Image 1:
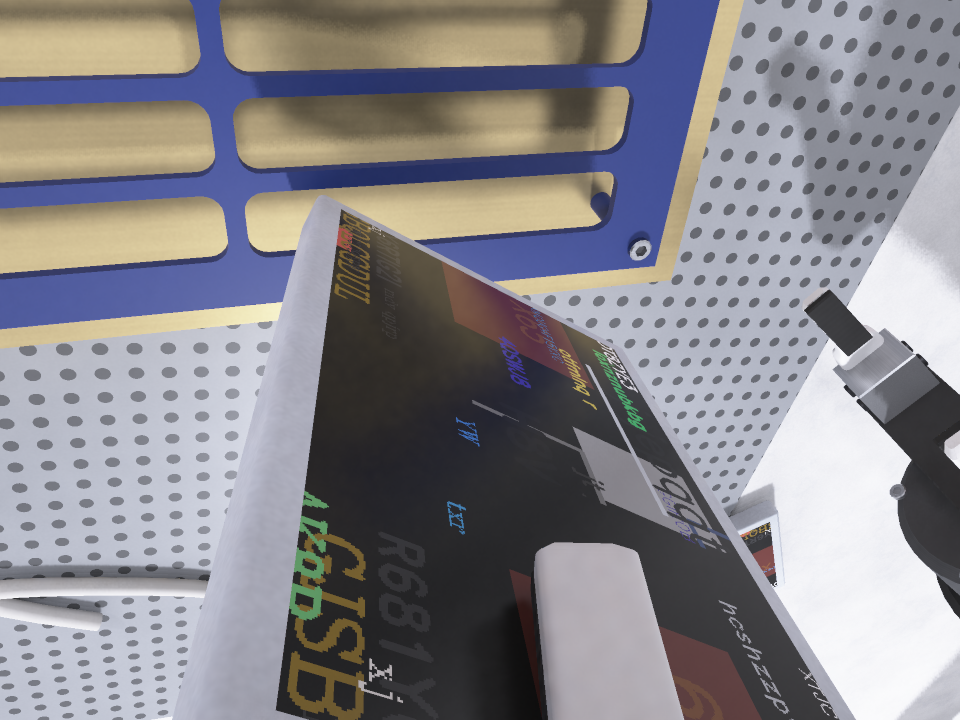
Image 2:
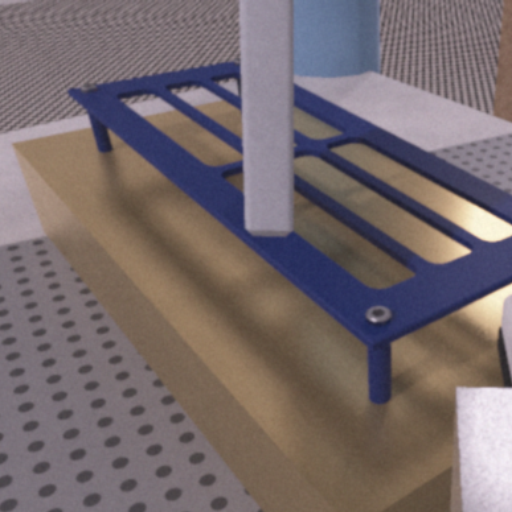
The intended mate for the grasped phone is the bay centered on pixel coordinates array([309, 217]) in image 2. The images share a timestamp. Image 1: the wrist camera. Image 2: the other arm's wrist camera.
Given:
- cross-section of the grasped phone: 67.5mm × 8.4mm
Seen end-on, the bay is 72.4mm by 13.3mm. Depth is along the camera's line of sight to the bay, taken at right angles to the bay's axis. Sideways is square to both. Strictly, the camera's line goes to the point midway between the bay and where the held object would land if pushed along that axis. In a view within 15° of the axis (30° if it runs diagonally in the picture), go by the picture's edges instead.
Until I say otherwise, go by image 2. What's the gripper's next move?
Tilt the grasped phone's tail end 6° to the left and 14° toward the viewer, pivoting on its tip. Twist it 29° anticlockwise, as seen from its tail end. Move the grasped phone 9 mm to the right and 9 mm away from the viewer. Then guide it straight in.
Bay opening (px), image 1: (442, 213)
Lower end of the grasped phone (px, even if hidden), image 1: (472, 292)
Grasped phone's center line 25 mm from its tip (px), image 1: (488, 349)
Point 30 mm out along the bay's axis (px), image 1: (485, 300)
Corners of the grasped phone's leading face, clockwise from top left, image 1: (324, 200), (615, 349), (599, 372), (310, 227)
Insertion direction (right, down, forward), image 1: [-0.27, -0.61, 0.74]
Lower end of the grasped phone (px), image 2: (270, 197)
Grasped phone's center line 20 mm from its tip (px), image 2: (269, 103)
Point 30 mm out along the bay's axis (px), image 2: (298, 95)
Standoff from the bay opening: 10 mm
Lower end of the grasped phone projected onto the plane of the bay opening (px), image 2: (275, 237)
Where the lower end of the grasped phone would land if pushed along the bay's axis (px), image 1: (458, 264)
